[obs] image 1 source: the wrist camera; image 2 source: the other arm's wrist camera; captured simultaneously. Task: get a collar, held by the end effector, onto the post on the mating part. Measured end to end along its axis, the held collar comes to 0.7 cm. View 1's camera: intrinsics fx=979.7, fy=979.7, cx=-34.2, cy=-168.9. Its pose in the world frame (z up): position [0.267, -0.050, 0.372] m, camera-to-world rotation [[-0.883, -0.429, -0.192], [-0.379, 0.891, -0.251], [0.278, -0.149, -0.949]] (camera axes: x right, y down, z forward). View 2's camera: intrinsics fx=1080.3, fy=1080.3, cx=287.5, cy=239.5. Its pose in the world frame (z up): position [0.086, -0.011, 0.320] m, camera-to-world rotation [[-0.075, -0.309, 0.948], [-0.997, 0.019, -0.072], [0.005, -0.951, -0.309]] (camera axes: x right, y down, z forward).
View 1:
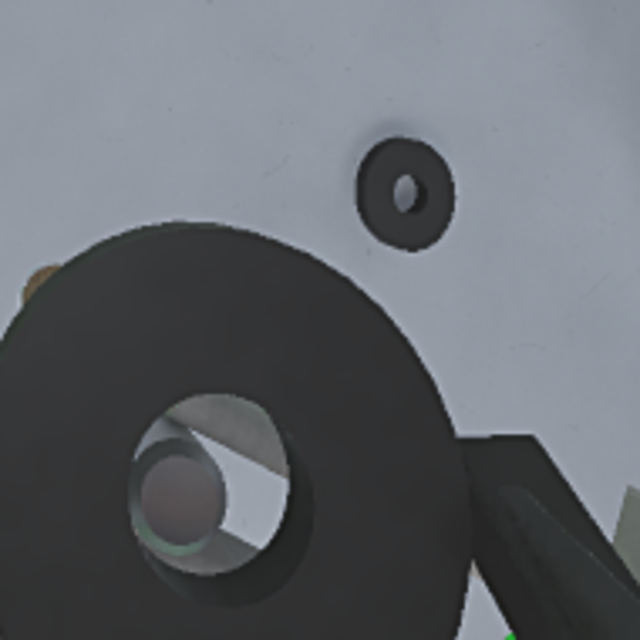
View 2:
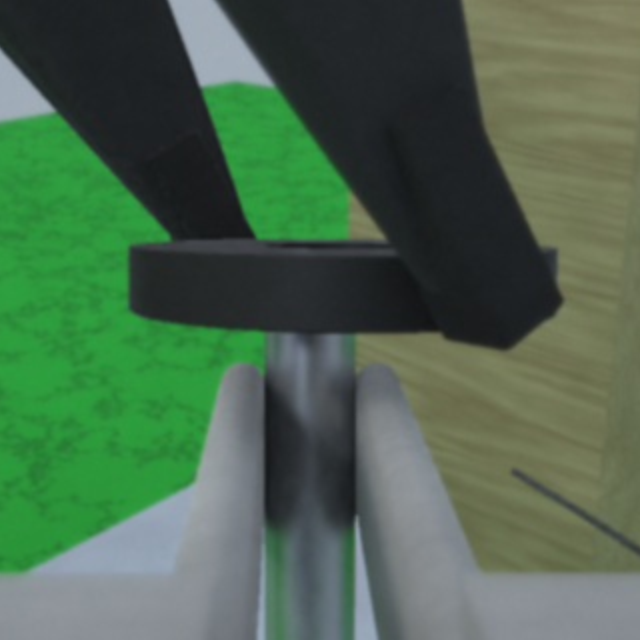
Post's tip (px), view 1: (179, 500)
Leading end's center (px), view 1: (201, 472)
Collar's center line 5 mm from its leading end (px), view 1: (215, 490)
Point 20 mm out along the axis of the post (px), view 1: (237, 592)
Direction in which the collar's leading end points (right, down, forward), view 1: [-0.03, 0.28, 0.96]
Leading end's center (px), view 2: (340, 309)
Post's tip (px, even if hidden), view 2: (310, 314)
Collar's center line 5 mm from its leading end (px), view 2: (340, 265)
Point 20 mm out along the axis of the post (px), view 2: (310, 139)
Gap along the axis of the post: 1 mm
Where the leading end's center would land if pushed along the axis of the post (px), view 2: (340, 315)
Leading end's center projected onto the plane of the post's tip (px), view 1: (199, 469)
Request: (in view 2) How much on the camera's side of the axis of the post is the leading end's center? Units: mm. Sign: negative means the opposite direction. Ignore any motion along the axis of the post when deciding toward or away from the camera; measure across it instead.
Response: 1
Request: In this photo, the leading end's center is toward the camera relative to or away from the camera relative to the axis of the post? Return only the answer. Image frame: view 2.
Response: Toward
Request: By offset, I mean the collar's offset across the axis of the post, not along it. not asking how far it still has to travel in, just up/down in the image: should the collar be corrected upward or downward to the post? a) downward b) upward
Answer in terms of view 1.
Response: a
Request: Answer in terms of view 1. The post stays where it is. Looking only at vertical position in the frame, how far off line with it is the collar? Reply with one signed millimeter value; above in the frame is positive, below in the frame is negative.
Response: +3 mm
